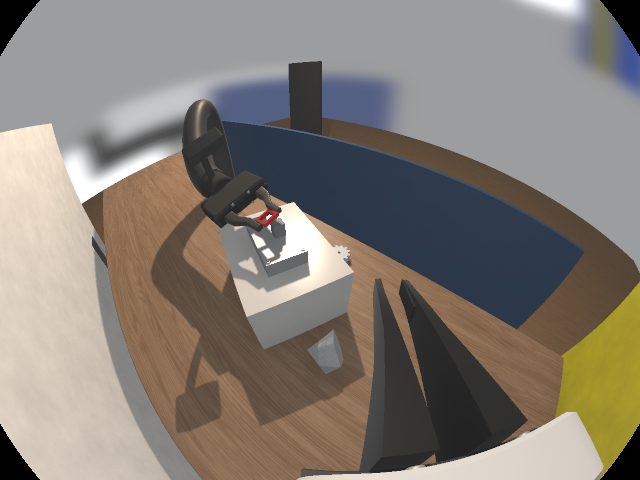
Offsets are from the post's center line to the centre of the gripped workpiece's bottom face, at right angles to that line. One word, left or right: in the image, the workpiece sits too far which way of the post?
left

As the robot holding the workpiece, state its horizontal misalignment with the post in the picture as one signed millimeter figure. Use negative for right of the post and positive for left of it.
+12.8 mm

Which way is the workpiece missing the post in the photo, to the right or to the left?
It's missing it to the left.

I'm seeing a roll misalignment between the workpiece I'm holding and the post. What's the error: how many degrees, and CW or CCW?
19° CCW

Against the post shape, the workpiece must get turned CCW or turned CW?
CW

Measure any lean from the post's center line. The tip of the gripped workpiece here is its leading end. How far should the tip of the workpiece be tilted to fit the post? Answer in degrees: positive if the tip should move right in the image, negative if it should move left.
-19°

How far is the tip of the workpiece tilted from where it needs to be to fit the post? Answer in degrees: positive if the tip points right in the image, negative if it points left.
+19°
